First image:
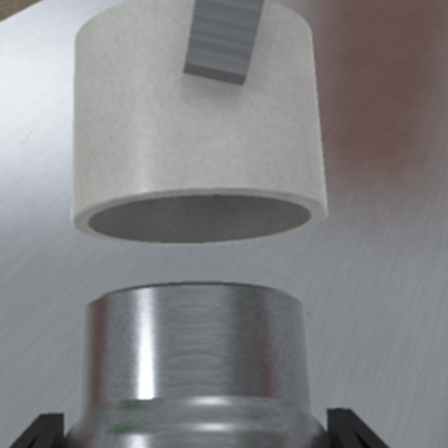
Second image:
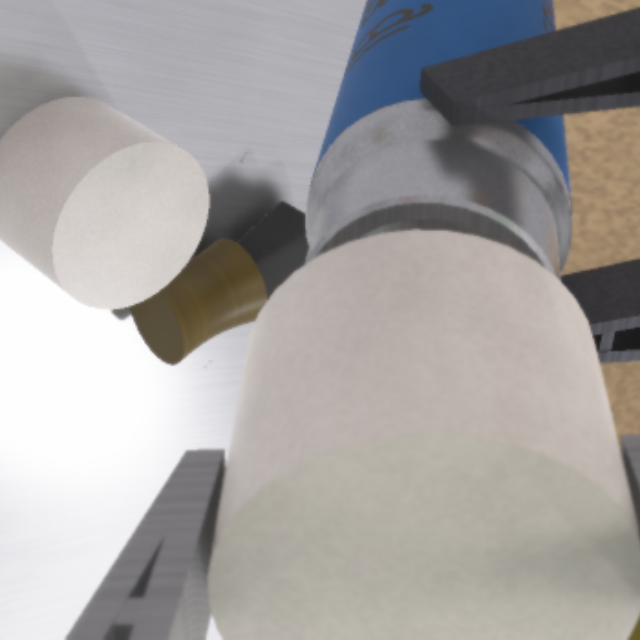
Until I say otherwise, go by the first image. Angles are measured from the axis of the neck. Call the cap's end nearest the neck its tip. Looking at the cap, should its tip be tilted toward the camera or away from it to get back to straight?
toward

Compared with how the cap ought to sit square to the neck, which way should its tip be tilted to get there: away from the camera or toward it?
Toward it

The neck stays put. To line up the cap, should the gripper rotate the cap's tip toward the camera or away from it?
Rotate the tip 5° toward the camera.

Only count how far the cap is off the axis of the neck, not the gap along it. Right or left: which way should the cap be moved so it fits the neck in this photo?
left
